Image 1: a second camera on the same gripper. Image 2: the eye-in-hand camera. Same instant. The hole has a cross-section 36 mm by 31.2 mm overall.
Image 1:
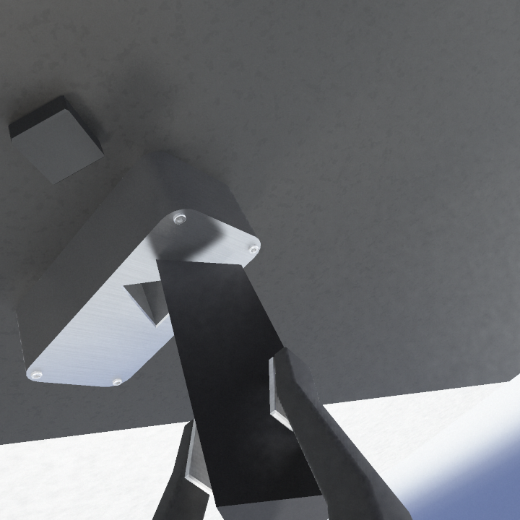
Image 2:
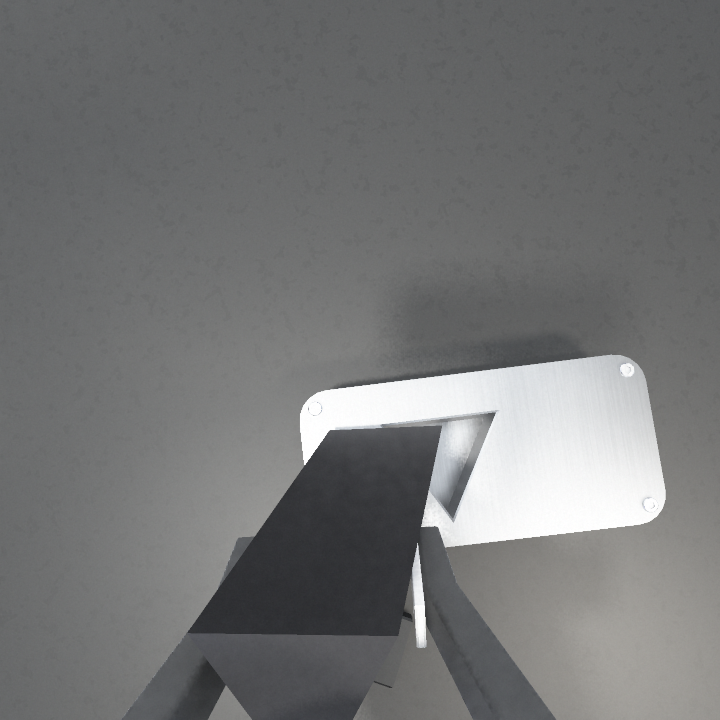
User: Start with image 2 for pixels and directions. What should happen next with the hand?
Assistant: Swing the gripped triangular peg's tail end 7.4° right and 19.6° up in the image, pivoting on its tip. Twist it 3.5° counterclockwise, as seen from its tail end. Shift the gripped triangular peg 17.6 mm right and 2.2 mm up in the image. Then guide it straight in.
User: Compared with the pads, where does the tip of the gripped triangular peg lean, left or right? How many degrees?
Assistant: 9.0° right
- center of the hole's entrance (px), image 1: (163, 296)
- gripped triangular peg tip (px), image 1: (195, 283)
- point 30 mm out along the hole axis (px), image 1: (185, 355)
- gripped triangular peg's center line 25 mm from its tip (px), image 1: (208, 319)
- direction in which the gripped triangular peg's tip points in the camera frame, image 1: [-0.28, -0.48, 0.83]
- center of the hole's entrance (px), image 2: (444, 452)
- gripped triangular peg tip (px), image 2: (387, 459)
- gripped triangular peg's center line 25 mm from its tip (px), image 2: (375, 491)
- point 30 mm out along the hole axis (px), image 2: (451, 451)
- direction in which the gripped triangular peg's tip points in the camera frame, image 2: [0.17, -0.21, 0.96]
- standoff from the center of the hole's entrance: 7.6 mm
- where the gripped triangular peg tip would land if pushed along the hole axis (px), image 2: (388, 459)
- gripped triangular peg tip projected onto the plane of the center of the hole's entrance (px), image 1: (189, 269)
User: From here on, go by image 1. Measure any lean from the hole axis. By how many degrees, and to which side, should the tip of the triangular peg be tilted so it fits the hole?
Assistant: 3.2° to the left
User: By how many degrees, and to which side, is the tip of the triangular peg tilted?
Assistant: 3.2° to the right
